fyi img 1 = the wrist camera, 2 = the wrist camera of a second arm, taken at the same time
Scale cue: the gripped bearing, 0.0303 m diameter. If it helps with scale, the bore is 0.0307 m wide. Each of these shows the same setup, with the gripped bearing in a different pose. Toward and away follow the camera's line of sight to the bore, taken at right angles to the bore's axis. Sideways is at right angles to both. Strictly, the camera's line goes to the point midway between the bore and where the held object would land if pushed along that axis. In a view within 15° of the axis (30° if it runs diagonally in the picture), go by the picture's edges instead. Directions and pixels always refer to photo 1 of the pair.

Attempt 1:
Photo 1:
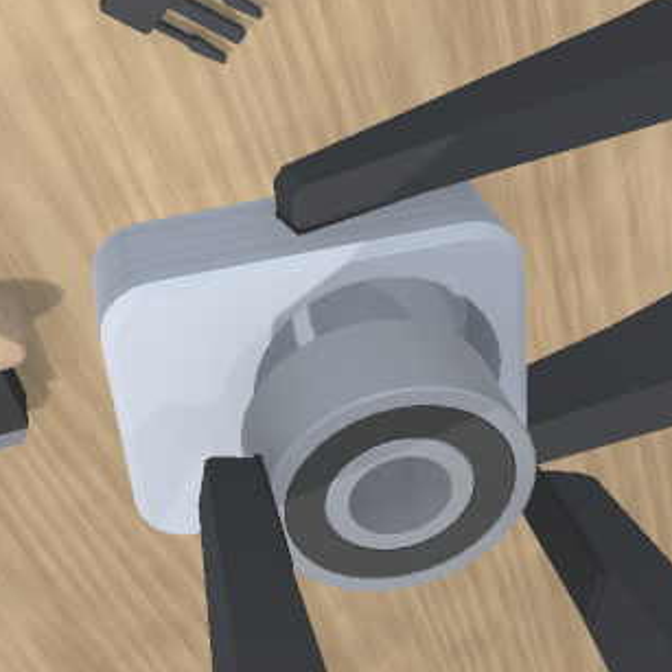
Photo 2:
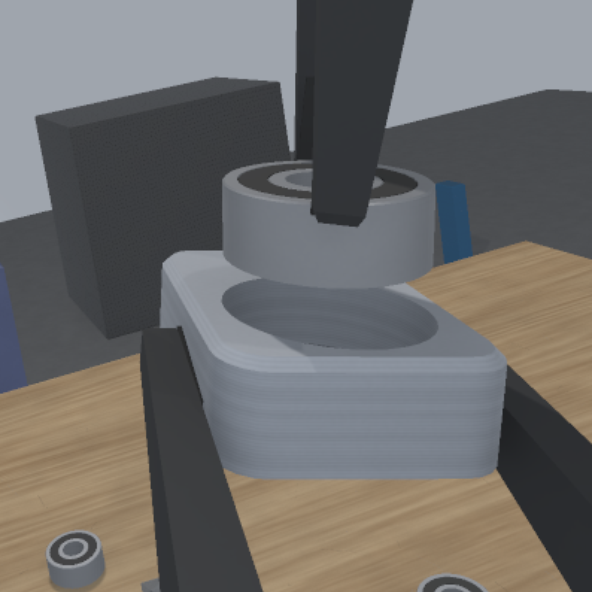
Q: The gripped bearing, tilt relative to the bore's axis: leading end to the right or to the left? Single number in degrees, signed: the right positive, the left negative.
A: 0
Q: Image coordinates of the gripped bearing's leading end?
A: (368, 424)
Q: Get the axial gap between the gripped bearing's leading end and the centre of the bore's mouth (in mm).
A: 7.5

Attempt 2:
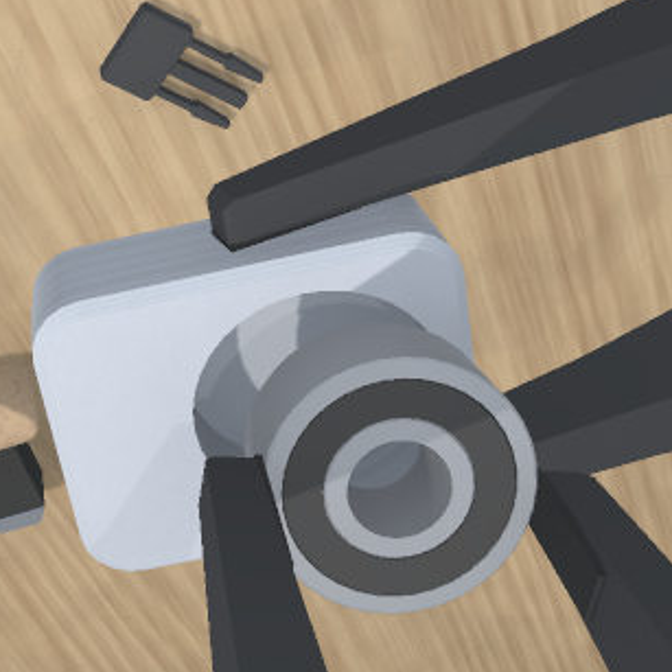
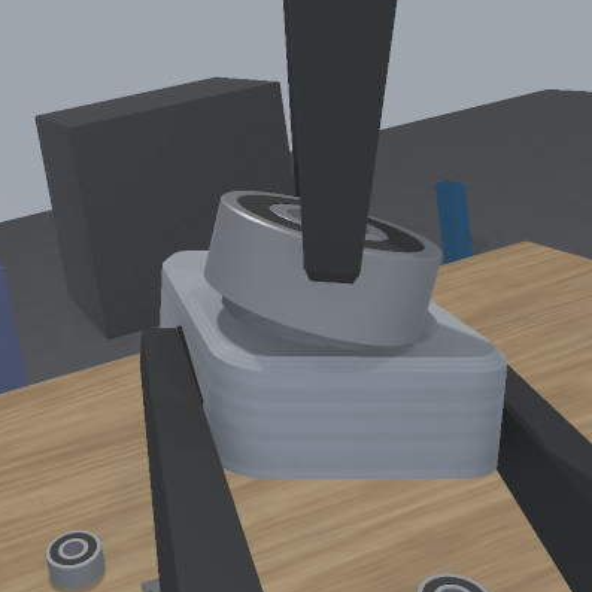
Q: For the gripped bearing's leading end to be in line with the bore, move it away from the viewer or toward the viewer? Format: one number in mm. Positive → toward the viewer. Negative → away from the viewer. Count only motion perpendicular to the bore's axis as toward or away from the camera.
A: +5.4
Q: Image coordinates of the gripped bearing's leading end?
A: (372, 443)
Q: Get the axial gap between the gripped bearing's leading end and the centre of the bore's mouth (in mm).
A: 3.2

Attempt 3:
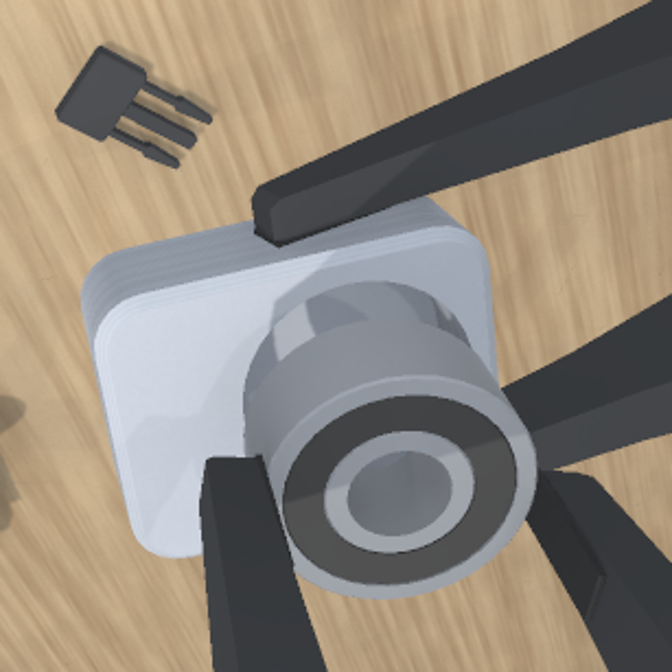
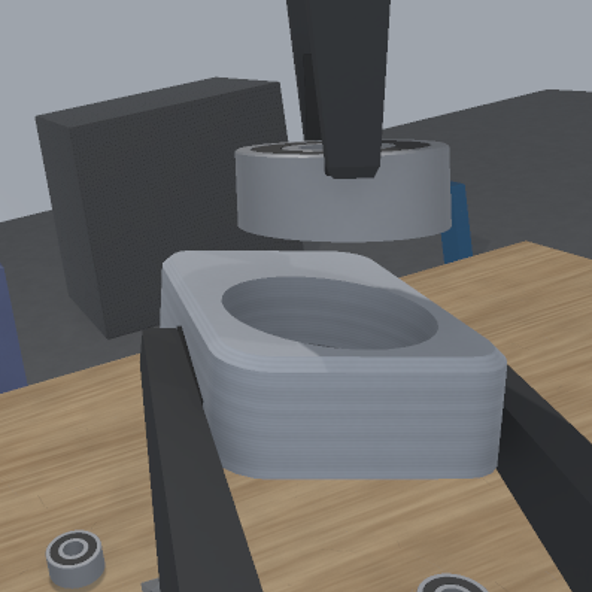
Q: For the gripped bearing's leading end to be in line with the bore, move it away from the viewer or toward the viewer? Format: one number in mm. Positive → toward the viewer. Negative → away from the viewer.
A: -3.3
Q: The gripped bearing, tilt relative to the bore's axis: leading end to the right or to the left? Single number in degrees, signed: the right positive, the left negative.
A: +7
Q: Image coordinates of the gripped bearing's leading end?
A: (371, 430)
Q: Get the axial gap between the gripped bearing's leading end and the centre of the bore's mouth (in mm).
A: 12.5

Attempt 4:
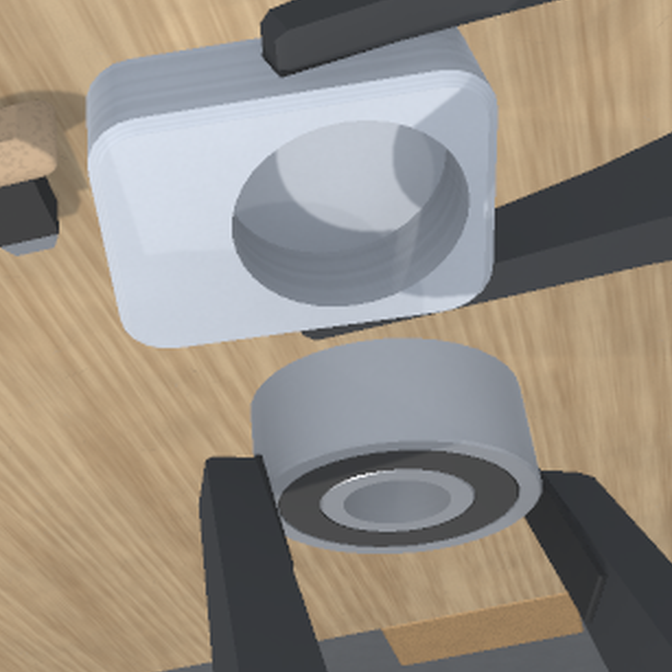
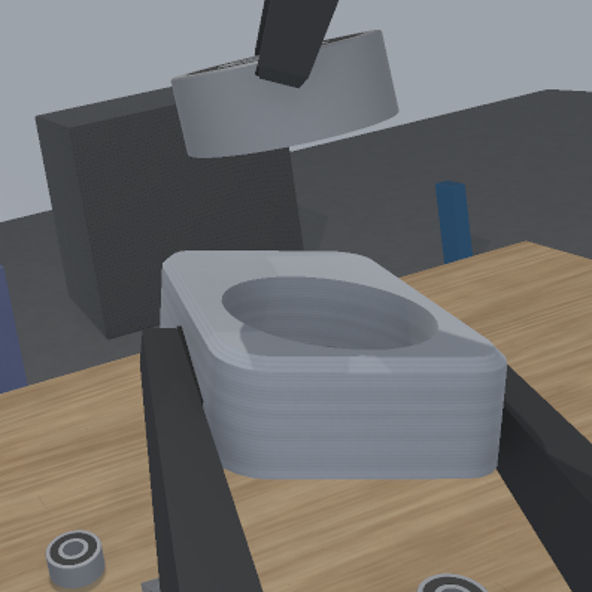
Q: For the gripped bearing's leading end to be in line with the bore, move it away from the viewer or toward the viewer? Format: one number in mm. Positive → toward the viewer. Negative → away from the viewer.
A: +6.2
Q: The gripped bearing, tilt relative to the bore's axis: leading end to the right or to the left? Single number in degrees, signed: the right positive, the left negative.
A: +7
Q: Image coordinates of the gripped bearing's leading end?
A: (382, 406)
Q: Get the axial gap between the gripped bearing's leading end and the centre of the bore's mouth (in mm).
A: 26.4

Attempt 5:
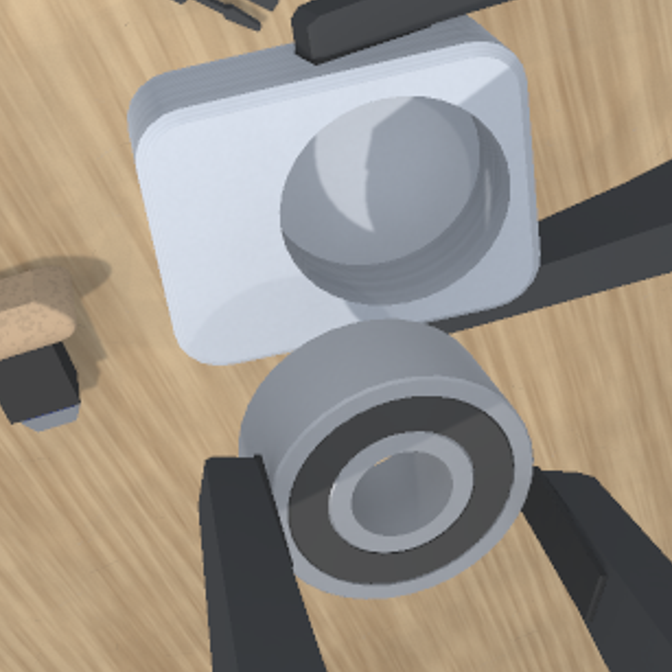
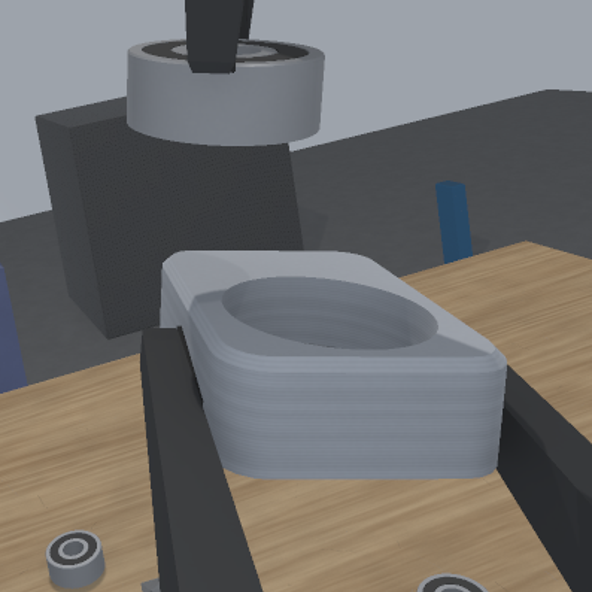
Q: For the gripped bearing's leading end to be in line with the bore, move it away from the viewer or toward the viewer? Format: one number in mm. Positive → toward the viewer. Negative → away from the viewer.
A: +9.8
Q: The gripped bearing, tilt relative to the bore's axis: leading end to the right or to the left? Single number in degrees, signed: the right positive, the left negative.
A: -5
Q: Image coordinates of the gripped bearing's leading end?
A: (363, 429)
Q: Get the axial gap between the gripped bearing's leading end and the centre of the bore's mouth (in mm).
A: 26.4

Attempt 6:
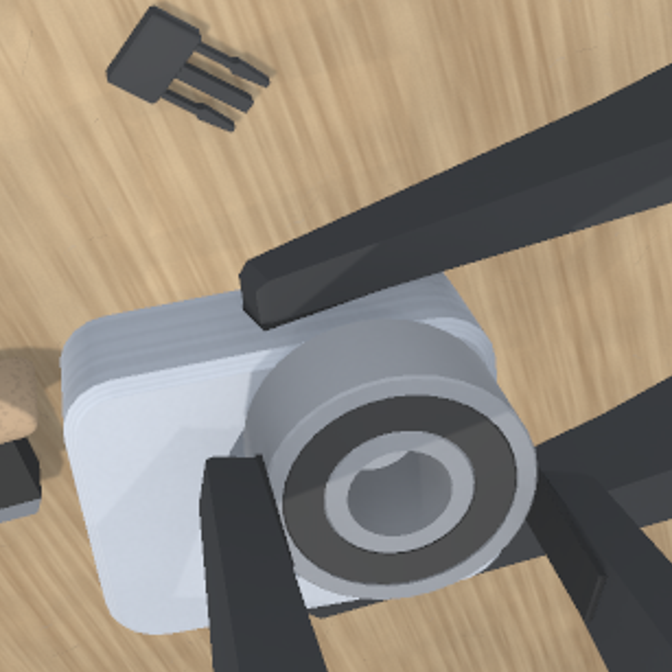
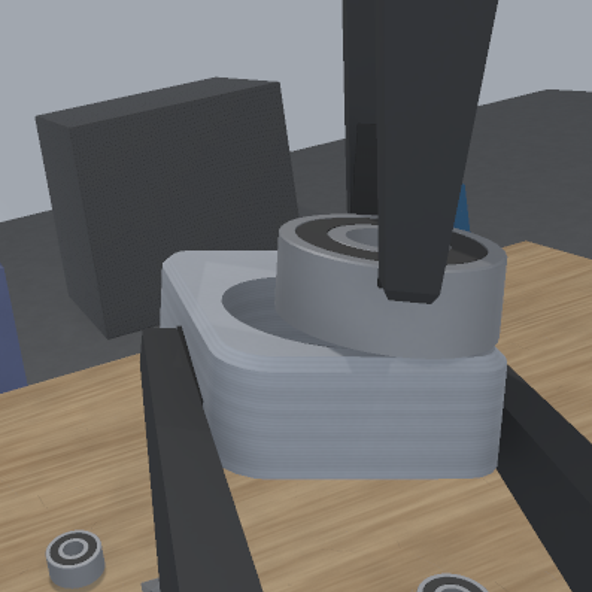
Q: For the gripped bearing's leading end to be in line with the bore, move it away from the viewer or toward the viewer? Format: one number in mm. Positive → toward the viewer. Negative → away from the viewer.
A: -6.1
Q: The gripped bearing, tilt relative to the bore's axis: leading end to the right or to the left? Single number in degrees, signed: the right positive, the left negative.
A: 0
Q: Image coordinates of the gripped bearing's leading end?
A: (371, 430)
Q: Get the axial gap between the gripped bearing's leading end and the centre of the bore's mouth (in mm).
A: 0.1
